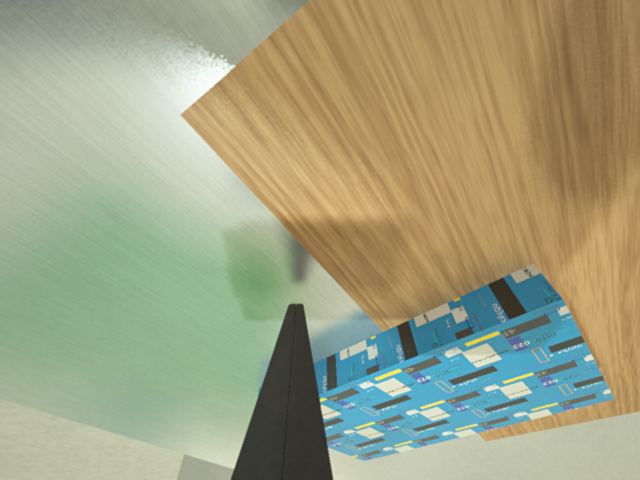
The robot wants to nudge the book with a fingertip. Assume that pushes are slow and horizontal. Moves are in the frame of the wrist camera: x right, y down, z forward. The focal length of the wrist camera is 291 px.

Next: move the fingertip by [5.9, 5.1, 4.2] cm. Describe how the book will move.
It slides along with almost no turn.

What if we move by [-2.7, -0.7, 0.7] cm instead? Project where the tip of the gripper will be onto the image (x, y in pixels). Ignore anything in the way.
[242, 293]
